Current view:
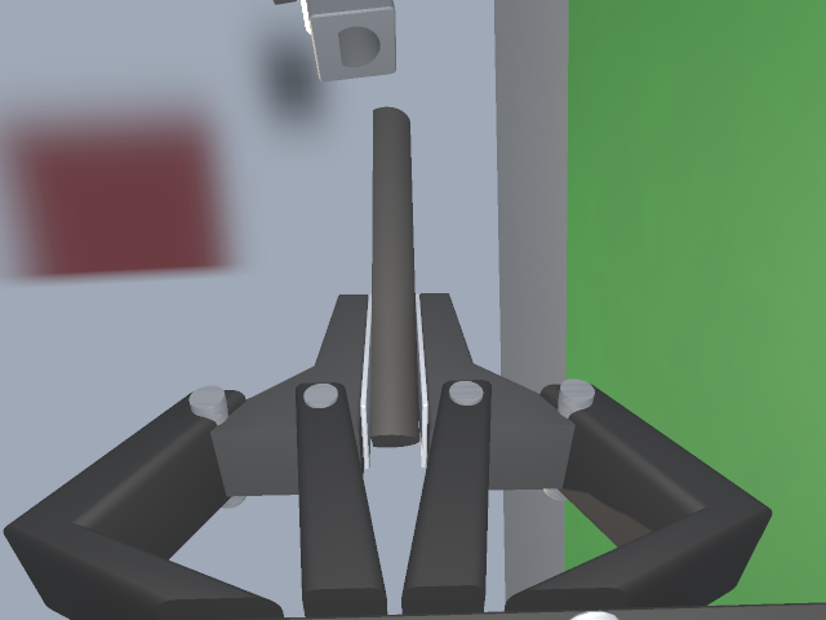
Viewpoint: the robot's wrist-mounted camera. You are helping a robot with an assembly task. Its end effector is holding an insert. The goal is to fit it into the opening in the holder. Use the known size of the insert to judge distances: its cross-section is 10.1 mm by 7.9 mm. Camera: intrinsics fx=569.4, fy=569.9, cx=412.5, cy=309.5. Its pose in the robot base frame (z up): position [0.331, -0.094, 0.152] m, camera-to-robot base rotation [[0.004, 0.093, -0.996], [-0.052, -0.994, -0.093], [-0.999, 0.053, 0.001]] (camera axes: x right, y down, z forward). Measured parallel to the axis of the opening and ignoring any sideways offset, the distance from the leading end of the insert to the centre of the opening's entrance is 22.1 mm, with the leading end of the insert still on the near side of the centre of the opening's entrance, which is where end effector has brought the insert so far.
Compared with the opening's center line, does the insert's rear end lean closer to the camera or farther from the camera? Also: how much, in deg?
3° closer
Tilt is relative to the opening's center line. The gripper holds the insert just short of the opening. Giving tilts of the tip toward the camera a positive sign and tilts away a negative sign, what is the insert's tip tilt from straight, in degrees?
-3°
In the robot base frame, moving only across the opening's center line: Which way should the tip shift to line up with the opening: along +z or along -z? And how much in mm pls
3.8 mm +z
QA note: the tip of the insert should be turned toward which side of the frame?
Left
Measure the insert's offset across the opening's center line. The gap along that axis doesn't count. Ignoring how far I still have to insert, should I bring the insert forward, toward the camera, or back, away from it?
I should bring it forward.
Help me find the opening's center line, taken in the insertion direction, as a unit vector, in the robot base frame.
[-0.46, 0.88, 0.12]
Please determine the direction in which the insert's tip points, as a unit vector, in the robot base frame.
[-0.50, 0.87, -0.02]
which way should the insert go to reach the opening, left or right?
left
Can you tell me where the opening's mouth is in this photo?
(355, 47)
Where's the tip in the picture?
(387, 123)
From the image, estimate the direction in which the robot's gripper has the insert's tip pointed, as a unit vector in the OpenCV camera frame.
[-0.02, -0.91, 0.42]
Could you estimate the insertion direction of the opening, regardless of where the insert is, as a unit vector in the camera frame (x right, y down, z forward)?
[-0.17, -0.91, 0.38]
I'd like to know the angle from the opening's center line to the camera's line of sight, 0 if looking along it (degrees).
43
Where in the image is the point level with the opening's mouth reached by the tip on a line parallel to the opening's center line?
(372, 48)
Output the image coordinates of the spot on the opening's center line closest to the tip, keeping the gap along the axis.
(369, 123)
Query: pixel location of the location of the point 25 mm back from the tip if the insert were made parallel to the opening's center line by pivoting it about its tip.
(406, 222)
